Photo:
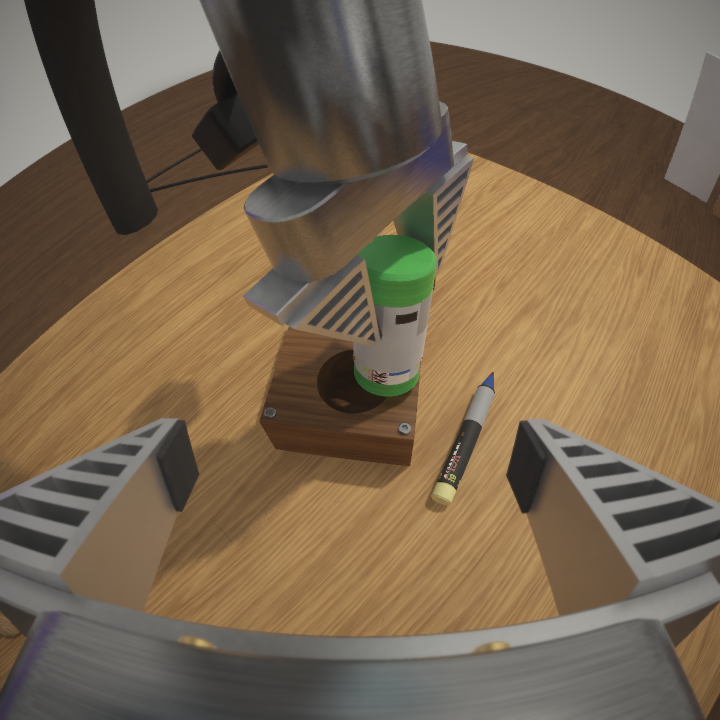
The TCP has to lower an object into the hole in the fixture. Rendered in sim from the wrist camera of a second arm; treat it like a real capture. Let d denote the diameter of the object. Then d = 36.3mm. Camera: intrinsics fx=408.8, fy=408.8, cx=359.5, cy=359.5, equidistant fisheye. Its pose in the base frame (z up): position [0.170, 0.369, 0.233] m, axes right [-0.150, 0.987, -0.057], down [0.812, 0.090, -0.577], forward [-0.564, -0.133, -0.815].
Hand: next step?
Tilt the object's rear end 3.7° left and 7.8° to the near side, pivoting on its lower end. Move the object 18.2 mm left. Then guide it straight in.

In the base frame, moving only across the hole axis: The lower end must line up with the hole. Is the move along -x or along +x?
+x

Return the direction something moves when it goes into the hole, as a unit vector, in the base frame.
[0.00, 0.00, -1.00]

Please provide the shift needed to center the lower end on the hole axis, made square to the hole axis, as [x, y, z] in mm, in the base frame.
[3.5, -17.9, 0.0]

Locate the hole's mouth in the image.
(354, 379)

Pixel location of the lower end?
(386, 373)

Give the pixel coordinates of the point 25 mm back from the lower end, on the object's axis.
(389, 340)

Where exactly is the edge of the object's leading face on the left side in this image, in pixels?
(357, 373)

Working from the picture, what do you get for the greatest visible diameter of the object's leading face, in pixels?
58

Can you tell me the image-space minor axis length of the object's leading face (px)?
43

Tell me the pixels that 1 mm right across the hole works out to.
1.8

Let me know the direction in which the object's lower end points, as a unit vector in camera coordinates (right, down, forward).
[0.00, 0.68, 0.73]

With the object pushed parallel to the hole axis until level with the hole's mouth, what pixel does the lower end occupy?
(386, 377)
